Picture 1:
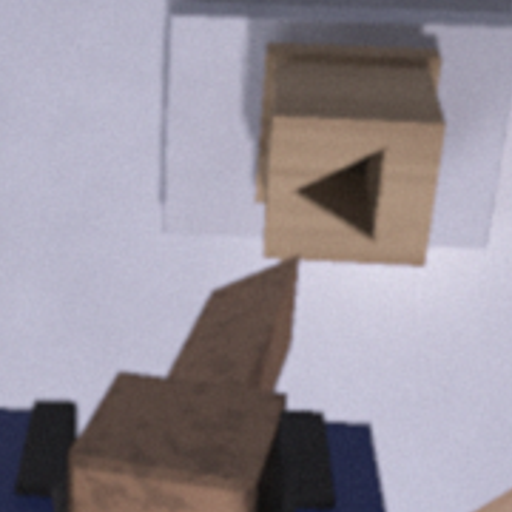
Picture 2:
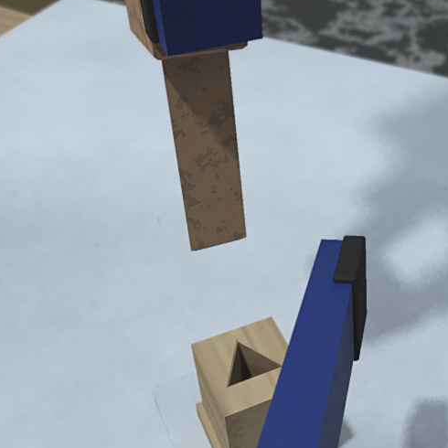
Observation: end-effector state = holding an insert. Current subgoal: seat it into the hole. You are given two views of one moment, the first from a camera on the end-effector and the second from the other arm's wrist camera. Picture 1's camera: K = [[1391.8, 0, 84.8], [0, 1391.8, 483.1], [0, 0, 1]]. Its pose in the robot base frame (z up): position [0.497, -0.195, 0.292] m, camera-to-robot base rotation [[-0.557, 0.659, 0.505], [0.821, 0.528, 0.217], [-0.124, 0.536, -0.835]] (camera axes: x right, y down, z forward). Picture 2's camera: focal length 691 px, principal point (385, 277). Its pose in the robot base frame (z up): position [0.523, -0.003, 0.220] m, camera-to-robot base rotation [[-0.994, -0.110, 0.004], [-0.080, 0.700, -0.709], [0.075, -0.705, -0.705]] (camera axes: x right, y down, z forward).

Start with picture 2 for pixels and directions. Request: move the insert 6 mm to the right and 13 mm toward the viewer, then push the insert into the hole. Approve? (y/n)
No. Swing the insert's back end 9.0 degrees toward the viewer, pivoting on its tip. Then make that move, and guide it straight in.
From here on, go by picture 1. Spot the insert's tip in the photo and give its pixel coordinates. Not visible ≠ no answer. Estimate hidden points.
(268, 294)
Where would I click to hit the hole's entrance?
(351, 193)
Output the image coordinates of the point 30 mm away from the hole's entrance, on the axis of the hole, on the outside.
(357, 261)
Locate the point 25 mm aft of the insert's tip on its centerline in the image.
(239, 360)
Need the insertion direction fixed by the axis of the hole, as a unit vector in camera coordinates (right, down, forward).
[0.12, -0.54, 0.84]
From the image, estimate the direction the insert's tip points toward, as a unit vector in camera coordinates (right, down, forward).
[0.27, -0.48, 0.83]
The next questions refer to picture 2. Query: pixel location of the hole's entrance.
(249, 363)
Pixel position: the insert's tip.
(214, 238)
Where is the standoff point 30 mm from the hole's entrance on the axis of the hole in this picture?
(242, 295)
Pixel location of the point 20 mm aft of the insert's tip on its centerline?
(205, 172)
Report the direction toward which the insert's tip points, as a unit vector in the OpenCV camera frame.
[-0.04, 0.81, 0.59]
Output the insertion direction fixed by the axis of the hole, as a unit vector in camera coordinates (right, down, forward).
[-0.07, 0.71, 0.70]
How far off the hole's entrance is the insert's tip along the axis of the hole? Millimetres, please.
40 mm
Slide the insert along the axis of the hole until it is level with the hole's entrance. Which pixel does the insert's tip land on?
(227, 333)
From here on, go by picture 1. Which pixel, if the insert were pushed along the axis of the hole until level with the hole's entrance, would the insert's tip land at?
(271, 200)
